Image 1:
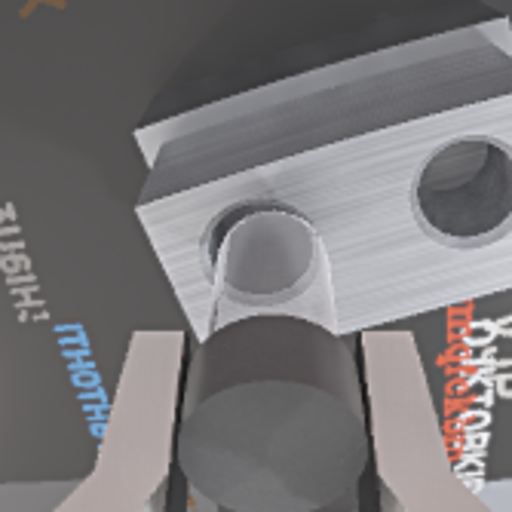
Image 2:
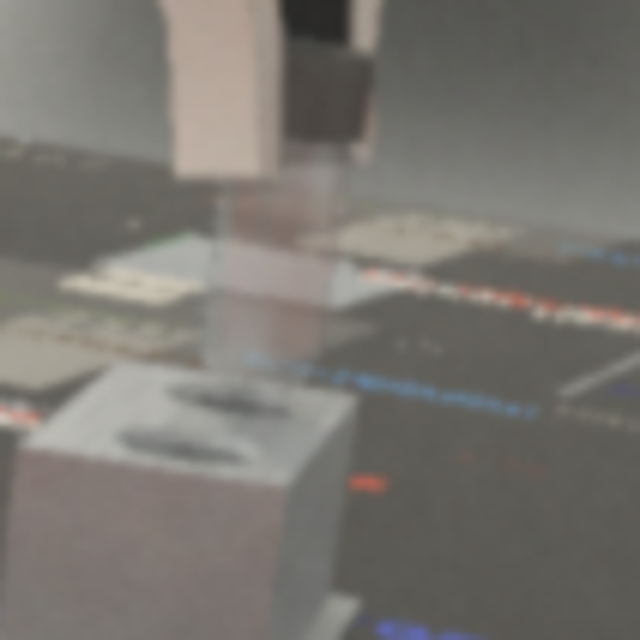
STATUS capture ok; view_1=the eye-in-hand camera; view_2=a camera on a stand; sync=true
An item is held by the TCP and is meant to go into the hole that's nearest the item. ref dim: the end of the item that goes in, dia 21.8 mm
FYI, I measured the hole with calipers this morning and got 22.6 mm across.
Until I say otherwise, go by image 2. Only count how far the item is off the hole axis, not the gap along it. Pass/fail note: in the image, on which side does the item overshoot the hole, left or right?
Right

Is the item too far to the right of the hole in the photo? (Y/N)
Y

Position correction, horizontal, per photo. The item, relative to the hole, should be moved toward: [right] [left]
Left

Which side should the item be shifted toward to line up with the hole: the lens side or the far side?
the far side

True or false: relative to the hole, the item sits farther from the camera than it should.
False

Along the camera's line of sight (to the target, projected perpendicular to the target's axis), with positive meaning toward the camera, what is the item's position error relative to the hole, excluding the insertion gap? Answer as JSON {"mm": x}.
{"mm": 4.3}
